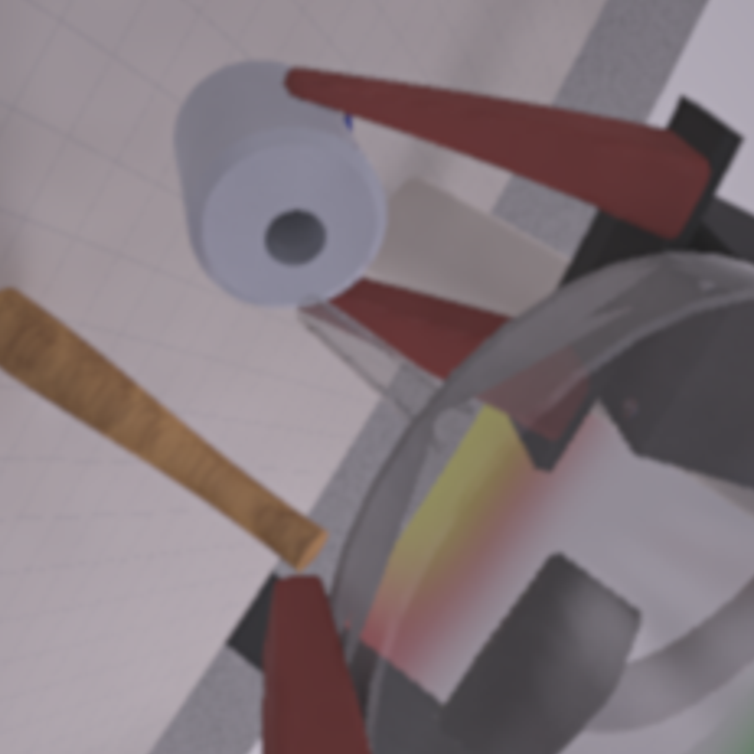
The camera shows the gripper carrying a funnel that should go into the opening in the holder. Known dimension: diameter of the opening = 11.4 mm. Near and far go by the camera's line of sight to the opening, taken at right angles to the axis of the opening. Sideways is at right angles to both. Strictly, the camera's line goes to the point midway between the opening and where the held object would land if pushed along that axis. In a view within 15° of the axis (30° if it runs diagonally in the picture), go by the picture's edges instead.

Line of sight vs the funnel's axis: 26°
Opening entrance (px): (295, 238)
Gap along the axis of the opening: 18.7 mm
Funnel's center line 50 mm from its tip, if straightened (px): (375, 514)

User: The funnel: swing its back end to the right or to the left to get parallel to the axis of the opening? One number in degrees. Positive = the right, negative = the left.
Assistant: -14

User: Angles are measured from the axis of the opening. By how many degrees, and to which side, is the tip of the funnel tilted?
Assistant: 14° to the left
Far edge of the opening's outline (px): (304, 264)

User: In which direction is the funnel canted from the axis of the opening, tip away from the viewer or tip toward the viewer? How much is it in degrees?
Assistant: Away, 9°

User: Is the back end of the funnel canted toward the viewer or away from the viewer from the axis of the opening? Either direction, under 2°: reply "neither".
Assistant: Toward
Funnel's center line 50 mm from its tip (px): (452, 427)

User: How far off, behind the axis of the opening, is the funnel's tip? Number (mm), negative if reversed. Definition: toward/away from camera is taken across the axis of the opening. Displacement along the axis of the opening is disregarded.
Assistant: 3.9

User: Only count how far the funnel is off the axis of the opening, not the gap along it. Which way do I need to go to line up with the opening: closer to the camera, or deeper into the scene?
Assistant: Closer to the camera.
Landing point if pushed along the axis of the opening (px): (293, 258)

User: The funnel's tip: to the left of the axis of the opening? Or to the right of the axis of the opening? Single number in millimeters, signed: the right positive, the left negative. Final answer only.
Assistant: -1.6

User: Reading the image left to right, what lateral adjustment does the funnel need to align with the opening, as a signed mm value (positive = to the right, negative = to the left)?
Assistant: +1.6 mm
